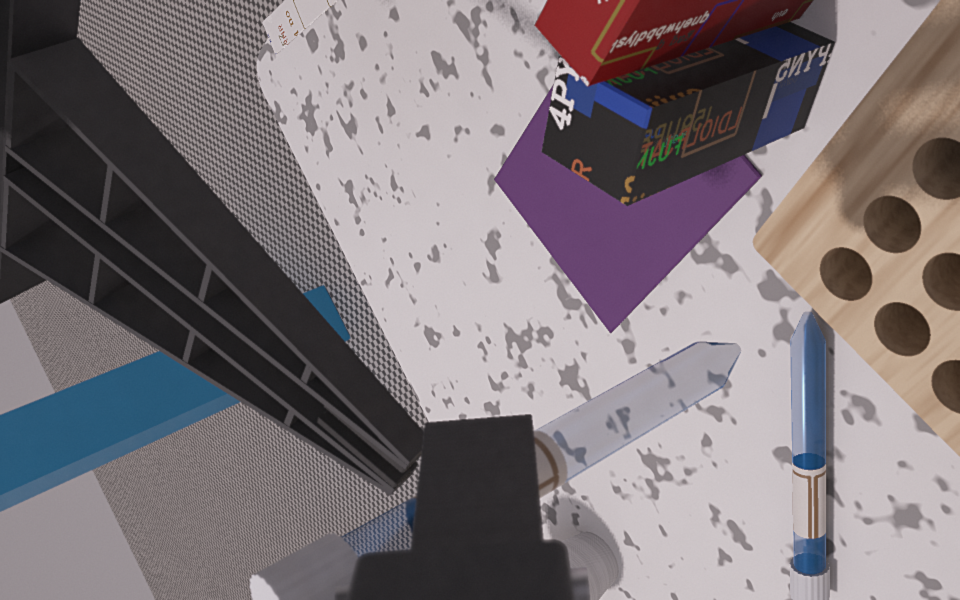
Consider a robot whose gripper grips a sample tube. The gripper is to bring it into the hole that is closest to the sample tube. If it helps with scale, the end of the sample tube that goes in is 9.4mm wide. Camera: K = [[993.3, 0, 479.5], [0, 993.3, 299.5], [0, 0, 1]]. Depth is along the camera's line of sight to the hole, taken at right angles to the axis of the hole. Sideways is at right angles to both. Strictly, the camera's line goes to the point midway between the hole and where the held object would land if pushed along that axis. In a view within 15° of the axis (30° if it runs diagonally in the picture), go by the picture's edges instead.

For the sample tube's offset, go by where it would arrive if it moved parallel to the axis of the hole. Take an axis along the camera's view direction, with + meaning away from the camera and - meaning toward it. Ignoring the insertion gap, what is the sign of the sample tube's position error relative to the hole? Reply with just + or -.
-

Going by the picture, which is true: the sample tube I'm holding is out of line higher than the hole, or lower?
lower

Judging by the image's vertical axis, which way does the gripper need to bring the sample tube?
Up

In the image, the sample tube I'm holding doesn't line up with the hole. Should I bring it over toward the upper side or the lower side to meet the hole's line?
upper

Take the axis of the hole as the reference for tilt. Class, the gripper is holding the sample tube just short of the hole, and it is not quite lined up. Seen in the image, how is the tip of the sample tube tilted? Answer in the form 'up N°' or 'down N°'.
down 1.6°

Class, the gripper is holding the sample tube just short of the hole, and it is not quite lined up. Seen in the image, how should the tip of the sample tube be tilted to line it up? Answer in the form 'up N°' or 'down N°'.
up 1.6°

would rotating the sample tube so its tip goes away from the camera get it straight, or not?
yes
